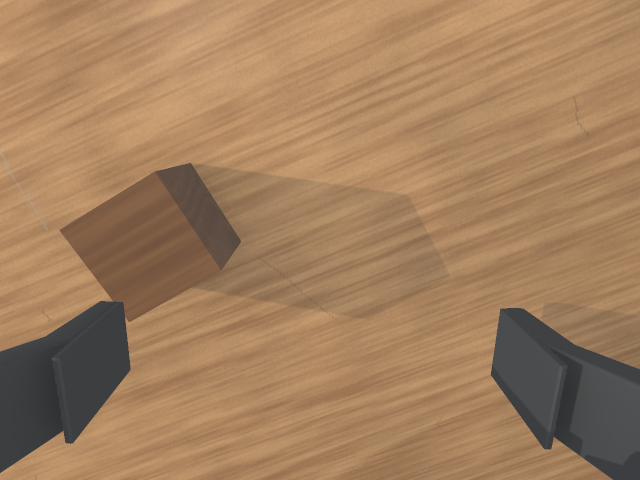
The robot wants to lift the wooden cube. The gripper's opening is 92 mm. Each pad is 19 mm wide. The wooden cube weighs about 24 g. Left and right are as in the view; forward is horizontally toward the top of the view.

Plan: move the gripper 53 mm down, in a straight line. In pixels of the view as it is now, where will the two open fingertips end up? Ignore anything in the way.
(191, 268) and (435, 272)

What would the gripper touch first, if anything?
The wooden cube
